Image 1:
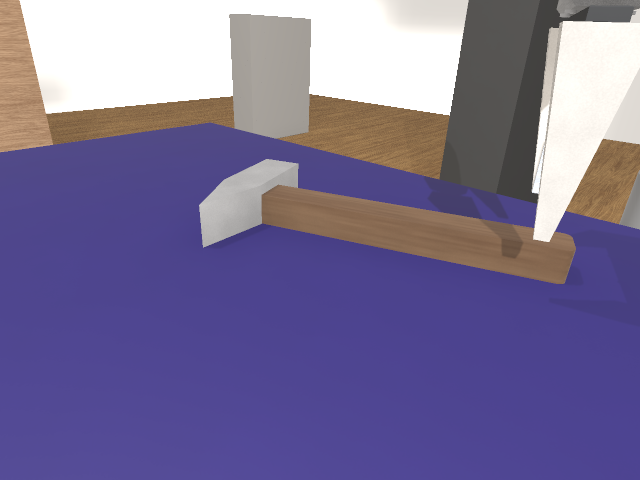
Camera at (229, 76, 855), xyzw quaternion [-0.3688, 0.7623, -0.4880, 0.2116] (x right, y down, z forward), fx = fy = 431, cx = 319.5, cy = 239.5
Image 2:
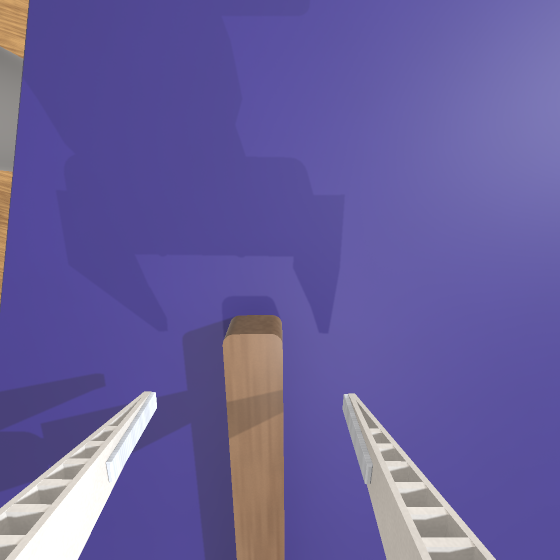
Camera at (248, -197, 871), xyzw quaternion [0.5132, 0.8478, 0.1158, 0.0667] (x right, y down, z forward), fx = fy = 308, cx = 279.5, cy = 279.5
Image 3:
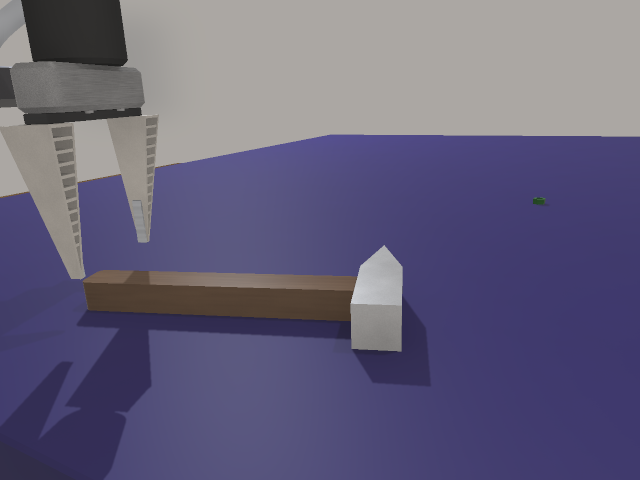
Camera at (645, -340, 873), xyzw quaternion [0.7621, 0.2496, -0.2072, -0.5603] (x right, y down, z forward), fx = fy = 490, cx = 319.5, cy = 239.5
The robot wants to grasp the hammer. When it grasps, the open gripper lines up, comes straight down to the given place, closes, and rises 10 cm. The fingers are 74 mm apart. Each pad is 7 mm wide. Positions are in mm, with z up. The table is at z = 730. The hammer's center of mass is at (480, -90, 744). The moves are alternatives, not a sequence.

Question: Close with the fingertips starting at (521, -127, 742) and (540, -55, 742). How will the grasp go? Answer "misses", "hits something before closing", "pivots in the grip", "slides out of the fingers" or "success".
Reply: slides out of the fingers

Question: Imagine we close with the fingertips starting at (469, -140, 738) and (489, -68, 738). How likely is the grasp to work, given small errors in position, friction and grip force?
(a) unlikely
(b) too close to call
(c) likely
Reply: a
